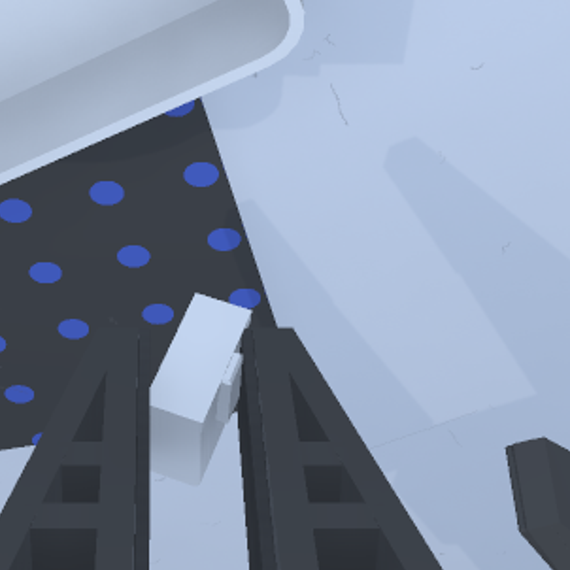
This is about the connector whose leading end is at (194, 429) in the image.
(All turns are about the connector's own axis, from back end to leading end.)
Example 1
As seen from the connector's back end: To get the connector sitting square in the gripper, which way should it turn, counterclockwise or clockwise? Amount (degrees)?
Counterclockwise, 22°
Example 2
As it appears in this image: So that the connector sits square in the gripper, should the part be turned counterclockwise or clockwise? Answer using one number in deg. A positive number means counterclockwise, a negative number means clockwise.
22
